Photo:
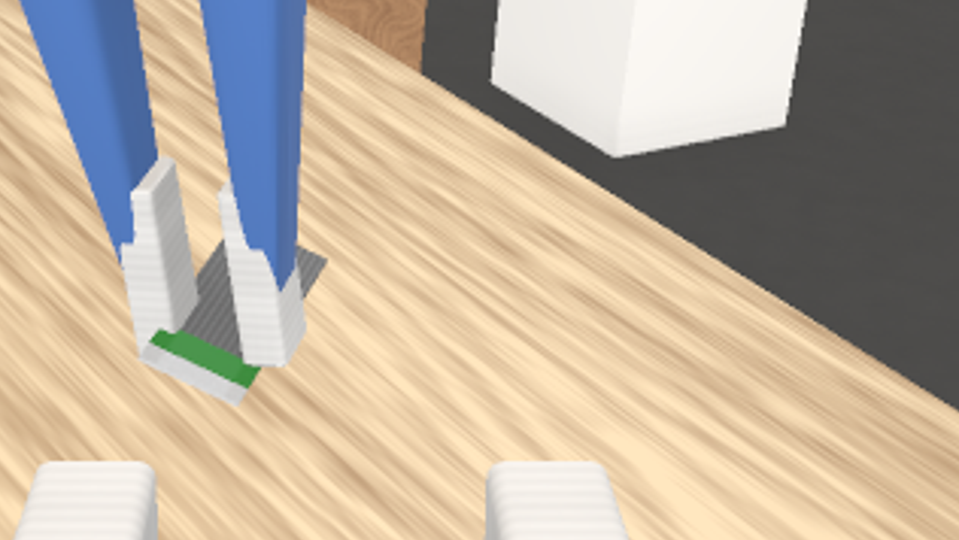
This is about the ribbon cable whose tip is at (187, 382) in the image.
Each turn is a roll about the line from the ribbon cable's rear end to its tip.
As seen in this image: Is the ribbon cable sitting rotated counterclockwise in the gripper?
no
